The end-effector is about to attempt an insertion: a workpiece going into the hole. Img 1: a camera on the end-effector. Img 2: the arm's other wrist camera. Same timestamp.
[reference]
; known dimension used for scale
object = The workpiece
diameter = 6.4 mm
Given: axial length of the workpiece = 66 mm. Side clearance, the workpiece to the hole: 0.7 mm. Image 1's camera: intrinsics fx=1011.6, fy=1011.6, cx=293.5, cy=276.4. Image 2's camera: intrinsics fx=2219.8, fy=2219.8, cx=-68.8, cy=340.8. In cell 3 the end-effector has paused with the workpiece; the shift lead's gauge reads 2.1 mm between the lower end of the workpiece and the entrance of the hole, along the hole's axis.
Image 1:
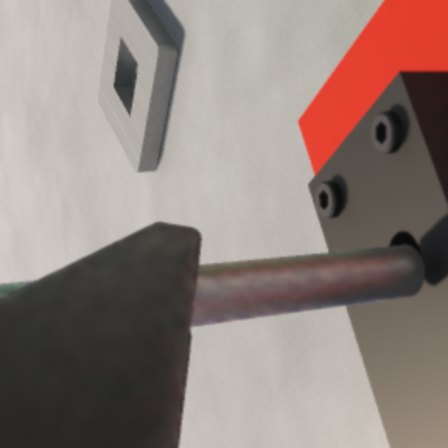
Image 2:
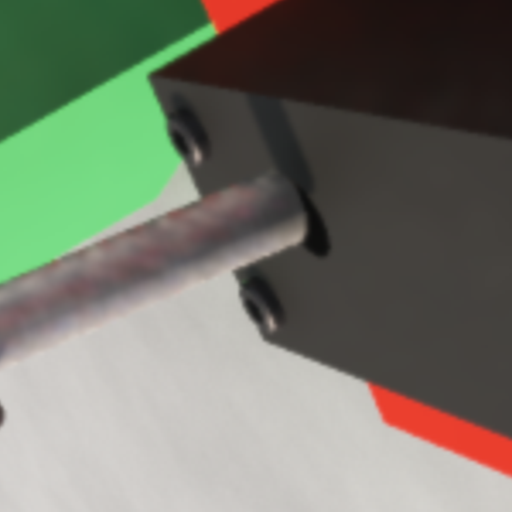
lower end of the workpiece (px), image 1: [406, 271]
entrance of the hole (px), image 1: [404, 261]
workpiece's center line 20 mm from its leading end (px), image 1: [275, 286]
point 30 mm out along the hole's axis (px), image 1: [184, 284]
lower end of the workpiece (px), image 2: [283, 205]
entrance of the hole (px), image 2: [301, 217]
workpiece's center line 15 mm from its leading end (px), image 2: [129, 271]
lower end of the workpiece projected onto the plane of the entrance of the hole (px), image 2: [303, 193]
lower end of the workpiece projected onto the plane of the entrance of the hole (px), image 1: [420, 269]
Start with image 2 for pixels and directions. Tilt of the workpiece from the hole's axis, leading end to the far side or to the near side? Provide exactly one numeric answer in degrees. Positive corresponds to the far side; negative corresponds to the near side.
+7
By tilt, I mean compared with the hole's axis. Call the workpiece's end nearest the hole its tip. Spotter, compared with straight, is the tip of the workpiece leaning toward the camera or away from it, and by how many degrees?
Away from the camera, 7°
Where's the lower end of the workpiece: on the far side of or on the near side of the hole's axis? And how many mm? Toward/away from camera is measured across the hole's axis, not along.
near side, 3.2 mm
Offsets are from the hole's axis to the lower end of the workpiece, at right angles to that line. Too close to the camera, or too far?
Too close.
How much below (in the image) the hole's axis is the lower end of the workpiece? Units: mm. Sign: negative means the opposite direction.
-1.6
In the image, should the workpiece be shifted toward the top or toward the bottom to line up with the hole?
Toward the bottom
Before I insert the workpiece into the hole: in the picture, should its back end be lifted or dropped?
Dropped
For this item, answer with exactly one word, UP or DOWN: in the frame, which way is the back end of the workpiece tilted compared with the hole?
UP
